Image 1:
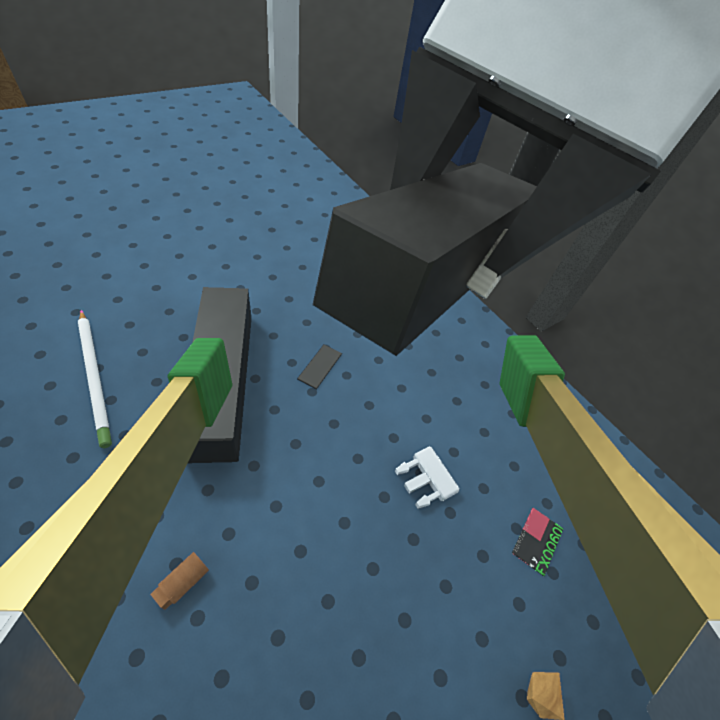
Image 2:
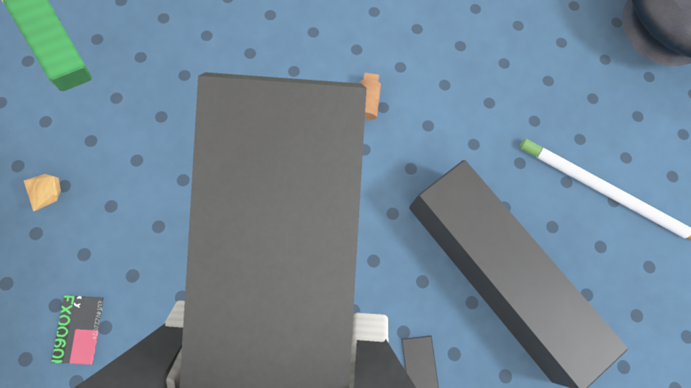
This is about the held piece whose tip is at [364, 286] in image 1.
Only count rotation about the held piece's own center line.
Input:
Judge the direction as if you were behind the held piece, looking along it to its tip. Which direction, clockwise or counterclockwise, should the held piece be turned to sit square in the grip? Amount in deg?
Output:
Counterclockwise, 5.7°
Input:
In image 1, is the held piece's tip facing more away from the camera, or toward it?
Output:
Toward
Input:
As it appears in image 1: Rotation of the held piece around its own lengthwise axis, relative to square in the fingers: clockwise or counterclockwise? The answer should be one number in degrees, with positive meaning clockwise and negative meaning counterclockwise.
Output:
-5.7
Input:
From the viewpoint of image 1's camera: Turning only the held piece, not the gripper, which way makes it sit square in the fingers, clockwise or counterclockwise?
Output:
Clockwise
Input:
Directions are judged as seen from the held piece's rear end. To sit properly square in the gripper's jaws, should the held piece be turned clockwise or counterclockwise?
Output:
Counterclockwise
